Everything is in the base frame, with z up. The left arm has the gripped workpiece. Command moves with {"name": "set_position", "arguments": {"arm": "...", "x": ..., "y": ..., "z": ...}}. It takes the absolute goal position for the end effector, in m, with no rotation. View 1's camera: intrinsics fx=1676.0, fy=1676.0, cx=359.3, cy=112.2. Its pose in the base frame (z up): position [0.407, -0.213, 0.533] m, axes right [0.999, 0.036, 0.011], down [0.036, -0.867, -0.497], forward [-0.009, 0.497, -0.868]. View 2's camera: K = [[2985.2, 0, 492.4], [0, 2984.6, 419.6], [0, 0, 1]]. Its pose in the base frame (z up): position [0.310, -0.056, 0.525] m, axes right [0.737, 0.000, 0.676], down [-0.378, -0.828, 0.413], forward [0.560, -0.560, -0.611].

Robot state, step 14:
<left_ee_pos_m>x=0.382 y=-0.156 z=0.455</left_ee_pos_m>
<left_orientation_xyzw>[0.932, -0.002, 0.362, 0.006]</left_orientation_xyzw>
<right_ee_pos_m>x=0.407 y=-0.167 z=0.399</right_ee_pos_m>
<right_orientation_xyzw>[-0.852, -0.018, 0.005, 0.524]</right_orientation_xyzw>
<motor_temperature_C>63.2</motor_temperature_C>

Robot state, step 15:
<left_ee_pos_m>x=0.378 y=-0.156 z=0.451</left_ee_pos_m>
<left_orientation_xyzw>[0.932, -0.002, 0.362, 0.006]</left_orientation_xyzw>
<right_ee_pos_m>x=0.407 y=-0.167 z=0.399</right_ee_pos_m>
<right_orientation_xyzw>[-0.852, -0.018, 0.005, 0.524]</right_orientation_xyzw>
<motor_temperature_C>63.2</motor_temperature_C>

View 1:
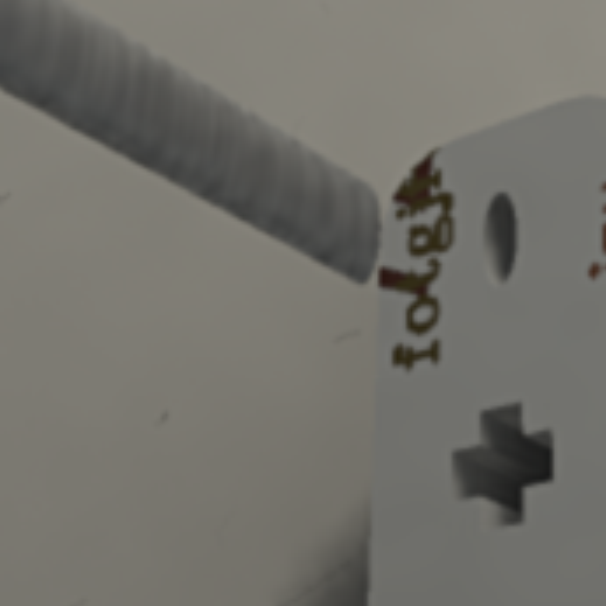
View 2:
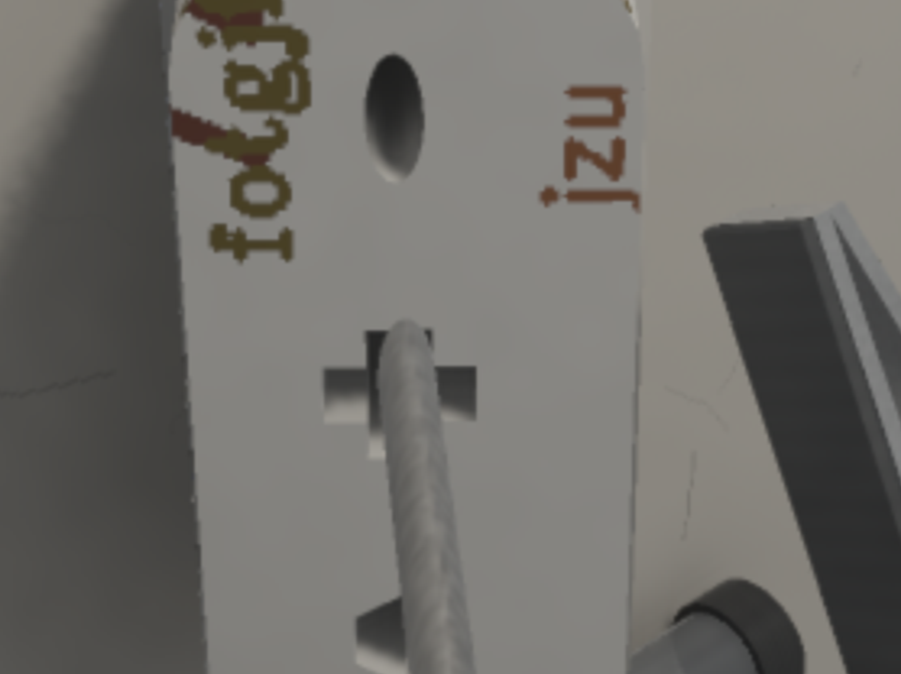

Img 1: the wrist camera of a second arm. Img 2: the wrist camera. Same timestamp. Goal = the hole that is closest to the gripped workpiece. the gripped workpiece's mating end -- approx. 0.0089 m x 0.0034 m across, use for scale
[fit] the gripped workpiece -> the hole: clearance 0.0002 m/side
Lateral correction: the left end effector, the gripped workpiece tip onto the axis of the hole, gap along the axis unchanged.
{"name": "set_position", "arguments": {"arm": "left", "x": 0.378, "y": -0.149, "z": 0.451}}
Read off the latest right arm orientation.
[-0.852, -0.018, 0.005, 0.524]
